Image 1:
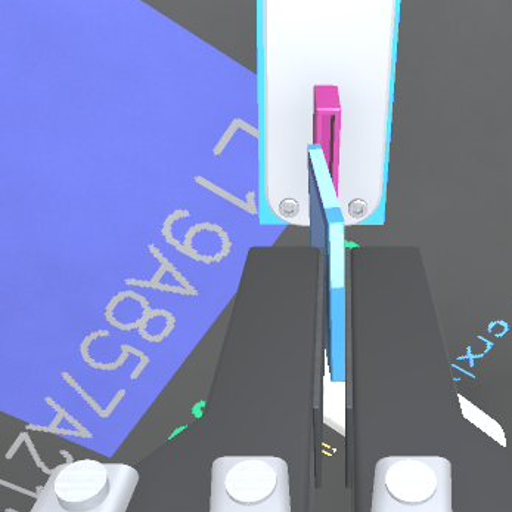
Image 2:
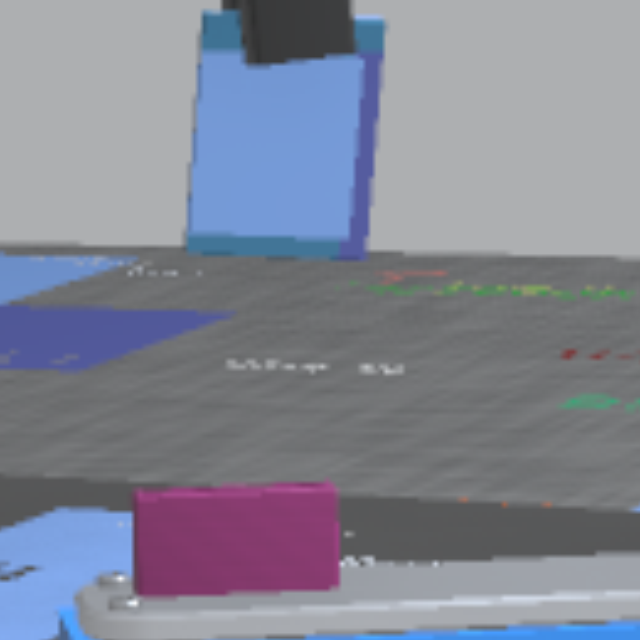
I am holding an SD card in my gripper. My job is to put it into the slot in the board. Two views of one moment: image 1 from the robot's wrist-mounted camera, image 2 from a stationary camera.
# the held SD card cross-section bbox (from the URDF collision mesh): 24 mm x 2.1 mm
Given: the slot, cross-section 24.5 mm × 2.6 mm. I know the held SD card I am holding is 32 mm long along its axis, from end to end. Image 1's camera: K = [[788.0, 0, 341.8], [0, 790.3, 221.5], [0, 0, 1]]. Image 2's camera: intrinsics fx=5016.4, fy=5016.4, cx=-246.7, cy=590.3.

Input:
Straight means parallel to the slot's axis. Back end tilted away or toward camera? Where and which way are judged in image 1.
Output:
toward
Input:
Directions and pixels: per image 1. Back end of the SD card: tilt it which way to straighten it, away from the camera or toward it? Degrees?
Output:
Away from the camera, 5°
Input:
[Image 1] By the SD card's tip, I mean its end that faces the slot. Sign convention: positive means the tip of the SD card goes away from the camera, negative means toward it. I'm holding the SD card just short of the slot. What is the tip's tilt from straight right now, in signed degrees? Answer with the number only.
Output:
5
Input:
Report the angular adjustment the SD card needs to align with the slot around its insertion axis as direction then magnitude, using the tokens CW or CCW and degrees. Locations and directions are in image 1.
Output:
CW 2
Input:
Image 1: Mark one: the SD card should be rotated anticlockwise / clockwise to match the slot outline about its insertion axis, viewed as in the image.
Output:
clockwise
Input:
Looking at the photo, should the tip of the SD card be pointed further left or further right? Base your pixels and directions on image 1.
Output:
It should be pointed further right.
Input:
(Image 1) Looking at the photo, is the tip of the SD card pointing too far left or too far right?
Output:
It's pointing too far left.
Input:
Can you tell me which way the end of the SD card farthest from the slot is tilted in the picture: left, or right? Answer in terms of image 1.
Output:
Right
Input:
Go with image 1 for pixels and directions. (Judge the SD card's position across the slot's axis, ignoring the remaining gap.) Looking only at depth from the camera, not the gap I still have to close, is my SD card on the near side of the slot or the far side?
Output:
It's on the near side.
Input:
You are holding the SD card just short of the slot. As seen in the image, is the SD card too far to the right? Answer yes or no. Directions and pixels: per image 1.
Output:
No
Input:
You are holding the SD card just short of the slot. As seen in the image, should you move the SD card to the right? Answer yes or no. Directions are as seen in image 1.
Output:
Yes
